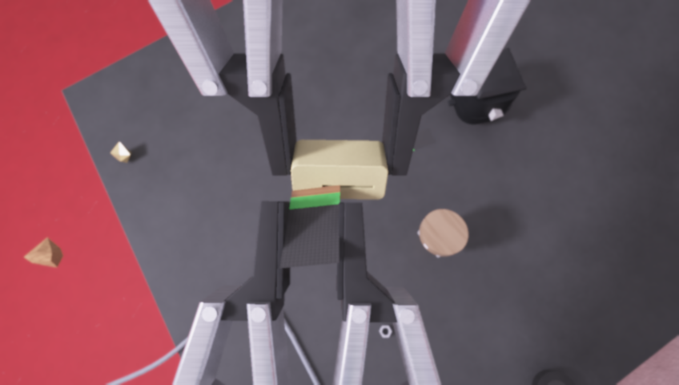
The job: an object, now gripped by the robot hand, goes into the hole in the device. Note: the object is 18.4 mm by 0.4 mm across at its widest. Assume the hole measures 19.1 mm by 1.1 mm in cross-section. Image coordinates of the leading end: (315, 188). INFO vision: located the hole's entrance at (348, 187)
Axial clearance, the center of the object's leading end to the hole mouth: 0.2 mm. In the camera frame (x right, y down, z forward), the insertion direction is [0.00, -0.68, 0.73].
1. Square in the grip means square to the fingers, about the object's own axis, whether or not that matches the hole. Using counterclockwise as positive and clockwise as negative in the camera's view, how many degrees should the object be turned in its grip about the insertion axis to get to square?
-11°
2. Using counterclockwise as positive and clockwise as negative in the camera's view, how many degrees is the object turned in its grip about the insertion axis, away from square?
+11°
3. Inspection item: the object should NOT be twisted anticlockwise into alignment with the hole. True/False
True
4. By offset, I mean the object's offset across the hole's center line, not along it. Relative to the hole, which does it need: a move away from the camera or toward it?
toward
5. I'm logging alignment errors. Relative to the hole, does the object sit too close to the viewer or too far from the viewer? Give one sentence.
It sits too far from the viewer.
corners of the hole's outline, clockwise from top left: (322, 185), (373, 186), (373, 188), (322, 187)
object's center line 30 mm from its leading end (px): (310, 252)
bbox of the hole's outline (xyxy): [322, 185, 373, 188]
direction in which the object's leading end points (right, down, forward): [0.01, -0.68, 0.74]
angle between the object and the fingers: 45°
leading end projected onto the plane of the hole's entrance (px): (315, 187)
